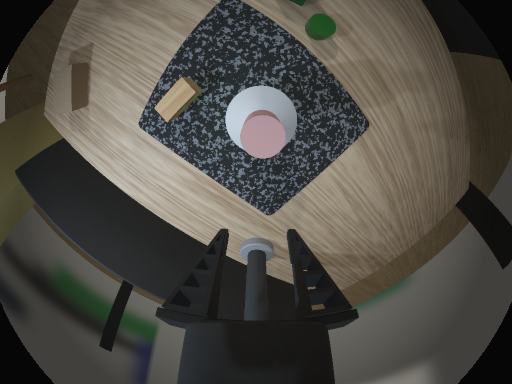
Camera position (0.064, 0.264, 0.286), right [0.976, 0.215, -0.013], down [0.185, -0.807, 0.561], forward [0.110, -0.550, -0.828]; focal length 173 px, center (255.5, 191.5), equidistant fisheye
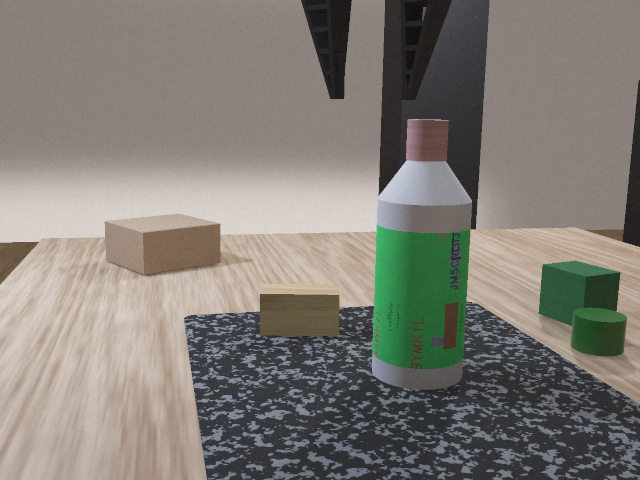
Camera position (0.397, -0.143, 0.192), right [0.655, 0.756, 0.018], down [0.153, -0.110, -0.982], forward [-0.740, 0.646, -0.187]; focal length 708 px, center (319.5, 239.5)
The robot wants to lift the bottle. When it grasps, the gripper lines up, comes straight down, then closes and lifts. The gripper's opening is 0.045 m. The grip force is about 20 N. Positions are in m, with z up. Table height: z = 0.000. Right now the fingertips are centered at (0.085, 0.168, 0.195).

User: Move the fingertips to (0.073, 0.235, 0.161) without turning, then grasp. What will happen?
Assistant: It's held firmly, and lifts cleanly.

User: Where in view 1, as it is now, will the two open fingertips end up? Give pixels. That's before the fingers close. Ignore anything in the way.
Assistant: (230, 130) and (292, 130)

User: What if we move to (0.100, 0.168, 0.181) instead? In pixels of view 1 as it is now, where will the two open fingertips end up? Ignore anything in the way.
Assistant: (248, 222) and (301, 222)

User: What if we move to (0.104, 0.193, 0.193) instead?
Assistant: (259, 210) and (321, 210)
